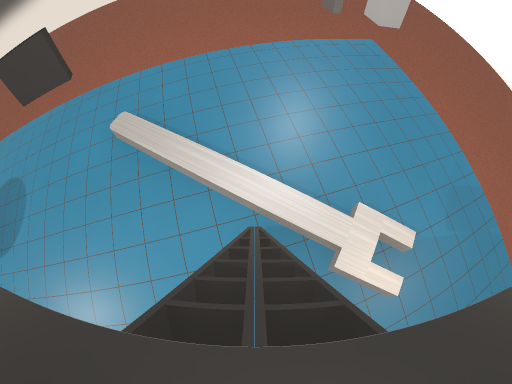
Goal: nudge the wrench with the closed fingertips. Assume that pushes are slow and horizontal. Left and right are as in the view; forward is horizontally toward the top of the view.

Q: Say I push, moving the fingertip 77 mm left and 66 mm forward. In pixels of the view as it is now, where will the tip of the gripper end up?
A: (155, 153)

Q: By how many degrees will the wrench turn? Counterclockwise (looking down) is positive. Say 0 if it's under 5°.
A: 0
